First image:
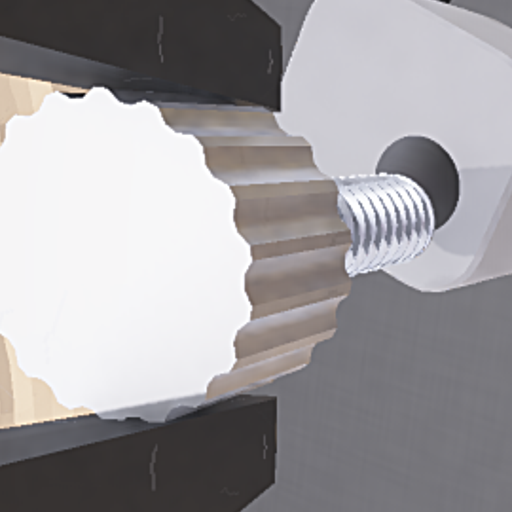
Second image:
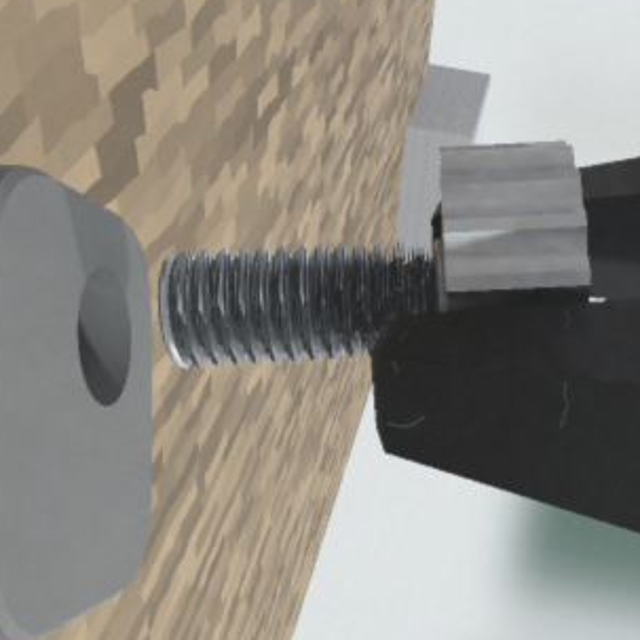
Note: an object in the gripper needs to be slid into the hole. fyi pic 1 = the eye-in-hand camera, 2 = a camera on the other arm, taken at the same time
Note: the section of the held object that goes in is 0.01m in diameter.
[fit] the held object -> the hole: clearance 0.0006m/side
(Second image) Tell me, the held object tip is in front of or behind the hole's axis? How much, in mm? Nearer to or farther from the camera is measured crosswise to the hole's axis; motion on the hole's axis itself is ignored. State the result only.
behind, 2.9 mm

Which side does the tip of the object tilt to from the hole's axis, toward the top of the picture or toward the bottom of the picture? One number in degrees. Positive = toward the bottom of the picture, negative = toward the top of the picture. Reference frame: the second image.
+3
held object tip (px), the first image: (396, 218)
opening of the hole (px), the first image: (416, 184)
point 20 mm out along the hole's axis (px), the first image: (276, 191)
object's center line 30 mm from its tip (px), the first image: (139, 256)
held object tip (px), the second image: (175, 310)
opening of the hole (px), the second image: (106, 336)
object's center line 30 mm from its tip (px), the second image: (536, 293)
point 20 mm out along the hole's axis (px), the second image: (354, 336)
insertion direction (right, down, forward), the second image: [-1.00, 0.00, 0.03]
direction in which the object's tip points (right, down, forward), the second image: [-1.00, 0.04, 0.02]
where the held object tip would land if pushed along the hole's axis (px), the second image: (119, 310)
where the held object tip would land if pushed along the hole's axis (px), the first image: (423, 215)
